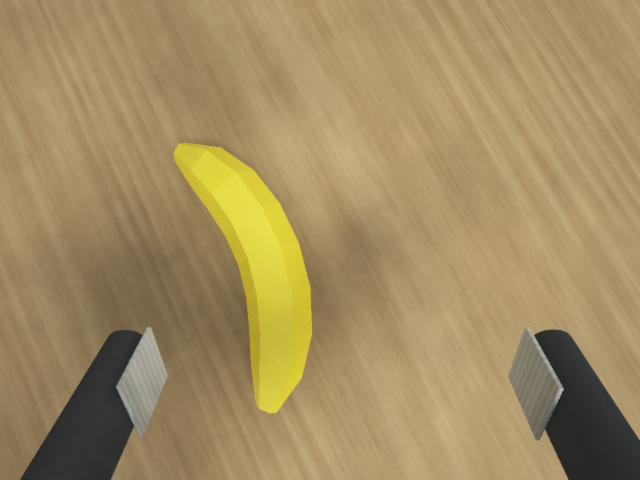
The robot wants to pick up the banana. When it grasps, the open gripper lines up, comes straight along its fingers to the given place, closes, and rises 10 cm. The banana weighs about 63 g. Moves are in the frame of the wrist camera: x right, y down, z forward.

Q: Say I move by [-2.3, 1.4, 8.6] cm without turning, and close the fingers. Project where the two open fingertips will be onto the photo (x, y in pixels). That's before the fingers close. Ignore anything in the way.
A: [182, 332] and [377, 332]

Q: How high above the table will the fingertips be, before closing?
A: 1.2 cm

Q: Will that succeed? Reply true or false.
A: true

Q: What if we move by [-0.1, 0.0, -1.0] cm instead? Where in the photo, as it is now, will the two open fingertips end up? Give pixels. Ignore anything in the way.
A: [140, 364] and [534, 364]

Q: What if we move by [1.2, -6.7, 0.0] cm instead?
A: [204, 98] and [561, 91]

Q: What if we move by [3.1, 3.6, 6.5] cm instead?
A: [293, 395] and [515, 396]

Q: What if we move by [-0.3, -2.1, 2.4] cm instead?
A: [180, 267] and [469, 265]
